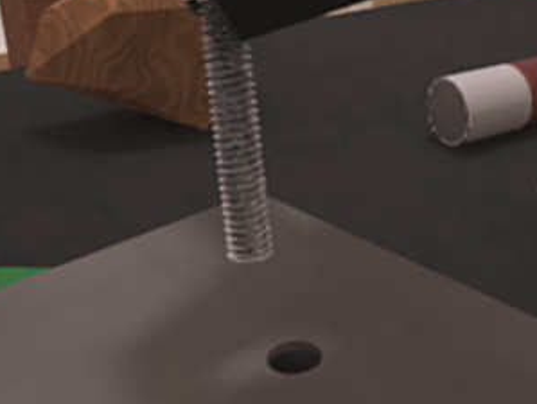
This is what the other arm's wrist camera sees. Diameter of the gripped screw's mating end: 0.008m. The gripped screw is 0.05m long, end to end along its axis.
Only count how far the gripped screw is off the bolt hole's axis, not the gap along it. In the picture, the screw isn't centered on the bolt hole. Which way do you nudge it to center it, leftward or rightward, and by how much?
Rightward, 6.0 mm
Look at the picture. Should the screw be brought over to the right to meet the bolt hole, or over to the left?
right
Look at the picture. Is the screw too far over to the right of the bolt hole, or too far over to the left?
left
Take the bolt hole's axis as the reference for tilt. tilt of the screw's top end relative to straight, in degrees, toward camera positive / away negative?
-9°
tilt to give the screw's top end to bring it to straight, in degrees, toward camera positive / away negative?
+9°
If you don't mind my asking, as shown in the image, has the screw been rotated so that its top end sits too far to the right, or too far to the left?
Its top end sits 2° too far to the left.
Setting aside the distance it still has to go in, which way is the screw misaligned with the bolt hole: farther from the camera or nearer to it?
Farther
